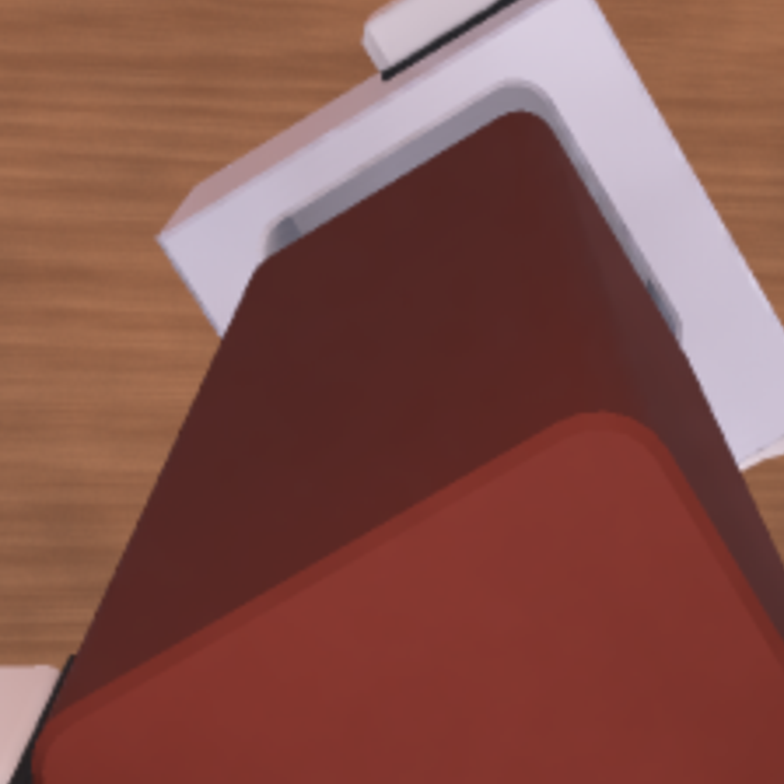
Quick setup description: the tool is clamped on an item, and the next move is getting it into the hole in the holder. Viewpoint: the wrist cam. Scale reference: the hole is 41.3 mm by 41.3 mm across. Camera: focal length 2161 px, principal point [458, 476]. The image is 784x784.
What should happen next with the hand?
It's lined up and straight, so guide it straight in.
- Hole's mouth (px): [470, 294]
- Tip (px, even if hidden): [472, 333]
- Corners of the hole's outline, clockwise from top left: [249, 241], [526, 71], [689, 347], [418, 505]
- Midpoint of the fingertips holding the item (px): [491, 743]
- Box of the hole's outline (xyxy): [249, 71, 689, 505]
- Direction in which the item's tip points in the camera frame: [0.00, -0.28, 0.96]
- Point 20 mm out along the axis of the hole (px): [472, 327]

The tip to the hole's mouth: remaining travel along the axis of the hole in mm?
Hard to tell when looking along the axis: about 13 to 42 mm. A look from the side would settle it.
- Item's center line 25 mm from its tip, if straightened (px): [474, 383]
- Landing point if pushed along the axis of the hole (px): [470, 294]
